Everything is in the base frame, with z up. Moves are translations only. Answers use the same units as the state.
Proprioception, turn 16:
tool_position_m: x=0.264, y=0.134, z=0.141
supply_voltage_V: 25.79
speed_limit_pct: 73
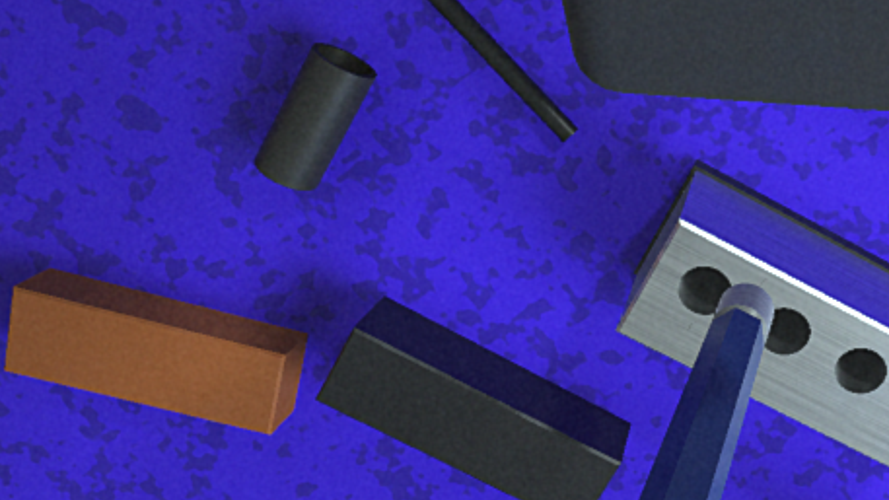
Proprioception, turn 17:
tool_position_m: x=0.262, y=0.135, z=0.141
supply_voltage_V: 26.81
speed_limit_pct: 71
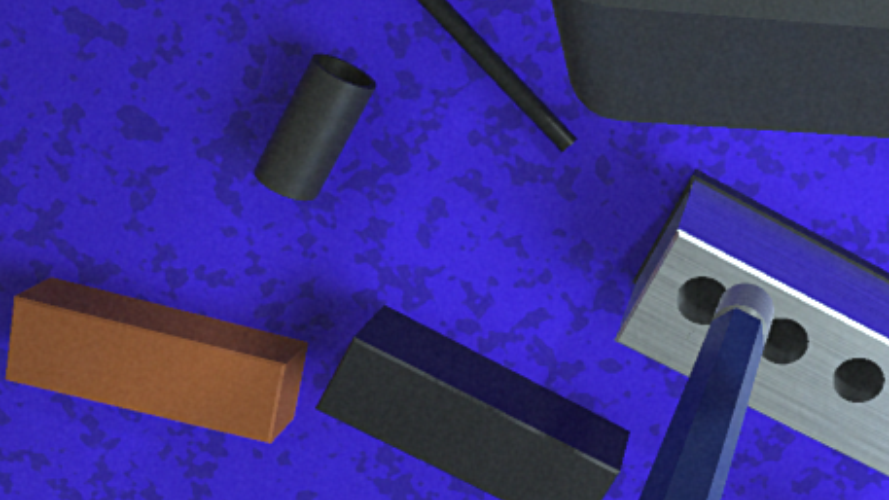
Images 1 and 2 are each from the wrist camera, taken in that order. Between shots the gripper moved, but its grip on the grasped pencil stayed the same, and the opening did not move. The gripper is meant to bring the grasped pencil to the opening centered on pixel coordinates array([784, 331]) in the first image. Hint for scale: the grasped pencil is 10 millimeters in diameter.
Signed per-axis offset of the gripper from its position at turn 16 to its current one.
x=-0.002, y=0.001, z=0.000
